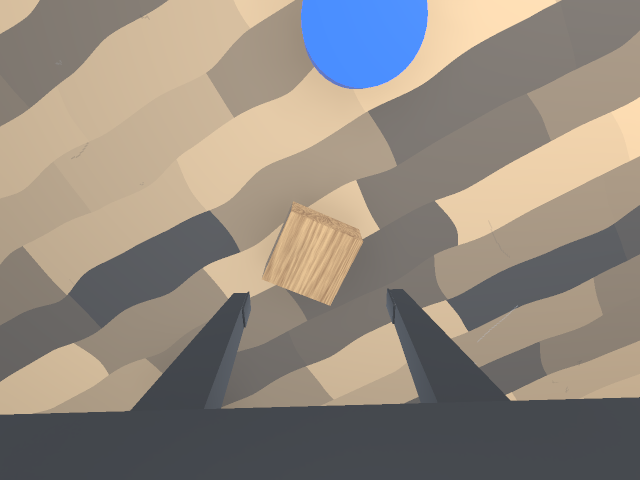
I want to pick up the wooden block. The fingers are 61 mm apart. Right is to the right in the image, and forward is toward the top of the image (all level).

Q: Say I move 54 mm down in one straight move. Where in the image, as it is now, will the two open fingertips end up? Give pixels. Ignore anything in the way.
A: (264, 254) and (369, 252)

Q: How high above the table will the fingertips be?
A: 43 mm

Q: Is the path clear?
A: Yes
